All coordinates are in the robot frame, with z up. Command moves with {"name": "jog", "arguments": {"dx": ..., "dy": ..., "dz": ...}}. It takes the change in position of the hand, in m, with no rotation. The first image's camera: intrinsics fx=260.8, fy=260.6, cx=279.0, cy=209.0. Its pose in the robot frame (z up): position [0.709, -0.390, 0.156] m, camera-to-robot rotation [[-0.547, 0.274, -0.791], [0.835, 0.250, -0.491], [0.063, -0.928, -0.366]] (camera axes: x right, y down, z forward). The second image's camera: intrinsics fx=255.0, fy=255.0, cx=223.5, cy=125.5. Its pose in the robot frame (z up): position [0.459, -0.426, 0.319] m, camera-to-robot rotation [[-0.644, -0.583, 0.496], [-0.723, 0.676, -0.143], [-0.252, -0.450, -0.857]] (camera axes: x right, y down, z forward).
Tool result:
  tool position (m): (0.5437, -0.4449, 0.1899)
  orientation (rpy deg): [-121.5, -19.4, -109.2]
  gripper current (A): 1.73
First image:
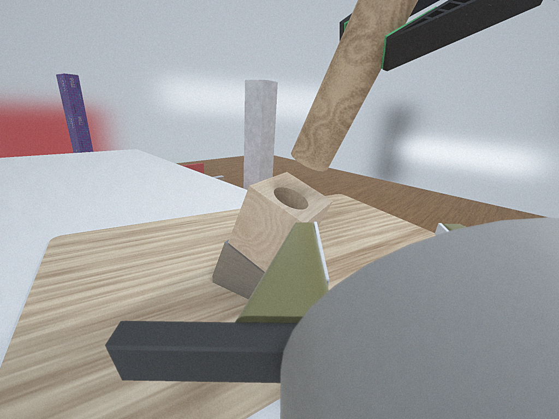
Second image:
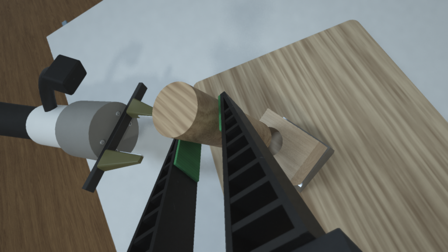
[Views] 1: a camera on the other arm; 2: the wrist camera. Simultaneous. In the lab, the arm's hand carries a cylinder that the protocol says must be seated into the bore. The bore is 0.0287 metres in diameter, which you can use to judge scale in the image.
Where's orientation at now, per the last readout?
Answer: [-121.5, -19.4, -109.2]
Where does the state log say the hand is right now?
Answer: (0.5437, -0.4449, 0.1899)
